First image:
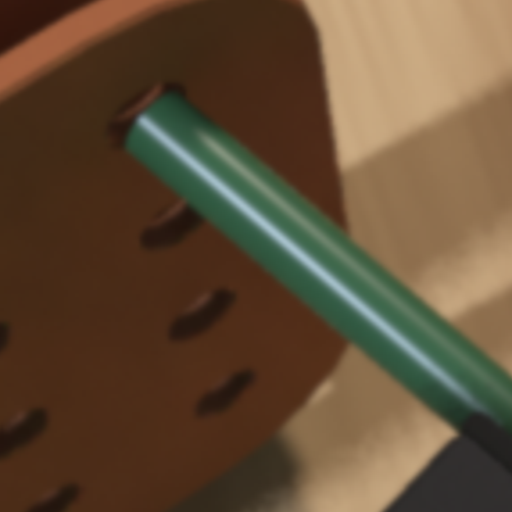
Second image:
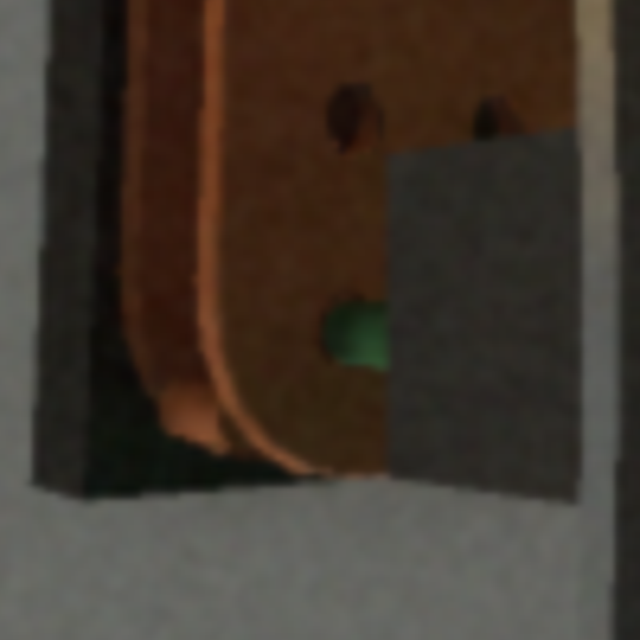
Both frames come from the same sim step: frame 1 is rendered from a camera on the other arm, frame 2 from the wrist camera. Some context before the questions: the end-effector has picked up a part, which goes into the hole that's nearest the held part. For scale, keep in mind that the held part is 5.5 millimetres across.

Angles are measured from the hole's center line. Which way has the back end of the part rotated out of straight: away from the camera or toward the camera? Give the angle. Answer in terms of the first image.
Away from the camera, 7.2°

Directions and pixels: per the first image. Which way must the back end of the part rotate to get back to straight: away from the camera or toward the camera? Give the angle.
Toward the camera, 7.2°

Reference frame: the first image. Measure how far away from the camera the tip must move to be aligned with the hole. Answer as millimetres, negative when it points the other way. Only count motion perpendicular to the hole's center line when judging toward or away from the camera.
+0.1
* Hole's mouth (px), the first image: [145, 115]
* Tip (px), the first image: [153, 121]
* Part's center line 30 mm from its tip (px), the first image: [475, 396]
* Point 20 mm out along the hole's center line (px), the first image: [305, 329]
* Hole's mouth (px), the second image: [346, 330]
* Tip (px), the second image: [351, 332]
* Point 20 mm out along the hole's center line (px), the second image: [519, 353]
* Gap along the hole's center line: 0.8 mm
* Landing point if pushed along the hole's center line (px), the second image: [344, 332]
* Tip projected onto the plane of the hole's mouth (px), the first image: [147, 113]

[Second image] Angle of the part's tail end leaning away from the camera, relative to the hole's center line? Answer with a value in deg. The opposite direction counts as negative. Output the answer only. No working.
-13.7

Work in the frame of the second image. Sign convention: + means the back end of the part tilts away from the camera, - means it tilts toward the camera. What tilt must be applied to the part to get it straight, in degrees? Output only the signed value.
+13.7
